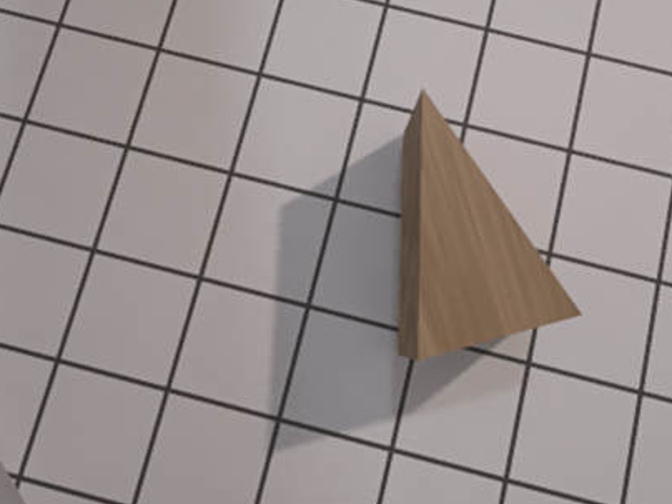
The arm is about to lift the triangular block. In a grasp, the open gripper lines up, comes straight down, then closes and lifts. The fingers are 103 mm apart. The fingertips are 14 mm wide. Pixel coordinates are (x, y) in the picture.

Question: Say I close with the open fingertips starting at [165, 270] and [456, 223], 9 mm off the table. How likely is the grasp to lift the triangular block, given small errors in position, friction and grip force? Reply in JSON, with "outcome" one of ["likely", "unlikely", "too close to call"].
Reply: {"outcome": "unlikely"}
